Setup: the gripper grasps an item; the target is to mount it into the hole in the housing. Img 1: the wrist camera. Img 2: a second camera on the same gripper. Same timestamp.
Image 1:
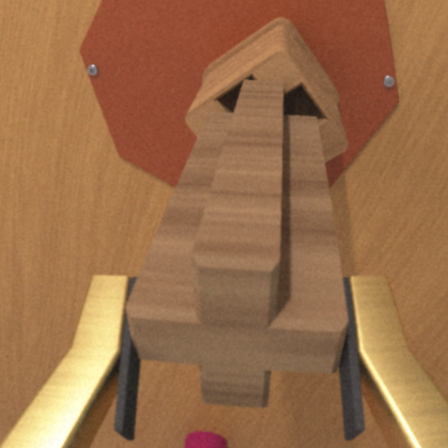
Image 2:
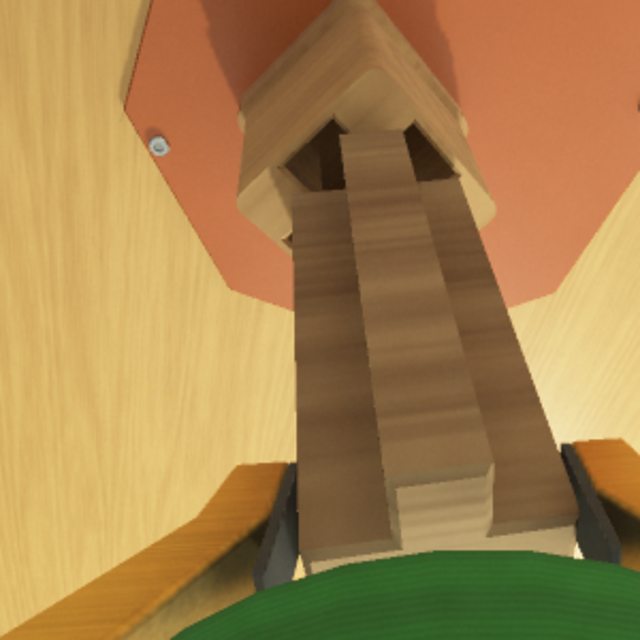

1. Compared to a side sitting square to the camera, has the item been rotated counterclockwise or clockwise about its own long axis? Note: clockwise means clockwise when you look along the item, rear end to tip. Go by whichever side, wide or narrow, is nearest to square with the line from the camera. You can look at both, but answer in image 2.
clockwise
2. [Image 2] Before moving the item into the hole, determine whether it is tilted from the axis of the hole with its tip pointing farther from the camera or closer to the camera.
closer
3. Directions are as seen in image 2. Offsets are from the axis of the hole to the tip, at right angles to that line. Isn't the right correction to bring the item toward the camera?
Yes
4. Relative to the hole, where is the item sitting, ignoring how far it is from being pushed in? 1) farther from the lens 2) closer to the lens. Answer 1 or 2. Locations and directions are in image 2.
1
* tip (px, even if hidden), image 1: [262, 130]
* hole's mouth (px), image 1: [267, 131]
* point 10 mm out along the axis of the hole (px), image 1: [266, 143]
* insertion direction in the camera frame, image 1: [0.09, -0.52, 0.85]
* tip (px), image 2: [378, 211]
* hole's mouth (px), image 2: [370, 207]
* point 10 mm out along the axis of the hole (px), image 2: [373, 228]
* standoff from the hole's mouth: 0.07 cm
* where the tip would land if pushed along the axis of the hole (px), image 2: [378, 209]
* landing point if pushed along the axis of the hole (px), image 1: [262, 129]
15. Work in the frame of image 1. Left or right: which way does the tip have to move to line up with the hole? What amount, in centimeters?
0.18 cm right
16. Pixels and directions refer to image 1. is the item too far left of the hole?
yes
